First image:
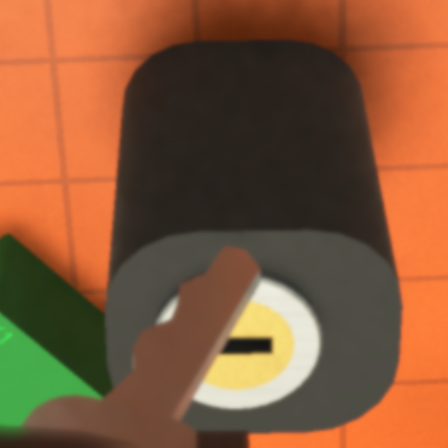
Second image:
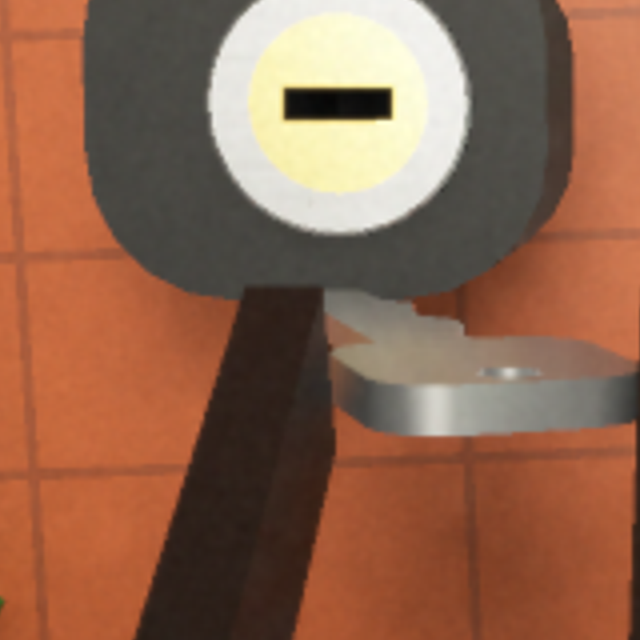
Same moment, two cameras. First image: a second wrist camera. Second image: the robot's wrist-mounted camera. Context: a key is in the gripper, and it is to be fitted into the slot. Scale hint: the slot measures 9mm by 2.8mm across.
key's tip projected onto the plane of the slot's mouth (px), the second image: [345, 300]
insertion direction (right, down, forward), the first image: [-0.02, -0.43, 0.90]

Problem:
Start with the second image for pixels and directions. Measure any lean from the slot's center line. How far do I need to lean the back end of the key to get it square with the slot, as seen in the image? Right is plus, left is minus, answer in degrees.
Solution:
-21°

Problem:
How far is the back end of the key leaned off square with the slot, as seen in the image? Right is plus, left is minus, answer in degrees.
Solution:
21°
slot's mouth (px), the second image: [337, 103]
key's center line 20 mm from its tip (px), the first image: [172, 354]
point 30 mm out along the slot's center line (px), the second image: [275, 101]
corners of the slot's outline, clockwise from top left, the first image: [201, 337], [273, 336], [273, 353], [201, 355]
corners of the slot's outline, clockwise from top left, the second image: [281, 86], [393, 85], [394, 120], [282, 121]

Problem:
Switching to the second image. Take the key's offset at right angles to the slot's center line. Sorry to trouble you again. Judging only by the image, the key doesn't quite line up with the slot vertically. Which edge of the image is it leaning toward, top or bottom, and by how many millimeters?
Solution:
Bottom, 15.8 mm
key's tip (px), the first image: [235, 255]
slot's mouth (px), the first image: [237, 345]

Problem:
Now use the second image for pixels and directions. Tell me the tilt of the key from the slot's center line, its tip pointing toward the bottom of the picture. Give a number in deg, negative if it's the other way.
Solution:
-4

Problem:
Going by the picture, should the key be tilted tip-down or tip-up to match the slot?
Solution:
tip-down
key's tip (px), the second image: [341, 303]
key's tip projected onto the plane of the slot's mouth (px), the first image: [234, 242]
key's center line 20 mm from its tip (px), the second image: [405, 338]

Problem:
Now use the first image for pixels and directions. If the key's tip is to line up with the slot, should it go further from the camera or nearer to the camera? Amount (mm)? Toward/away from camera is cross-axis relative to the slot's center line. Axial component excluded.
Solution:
15.8 mm further

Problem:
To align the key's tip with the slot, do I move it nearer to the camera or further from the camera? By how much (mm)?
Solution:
15.8 mm further
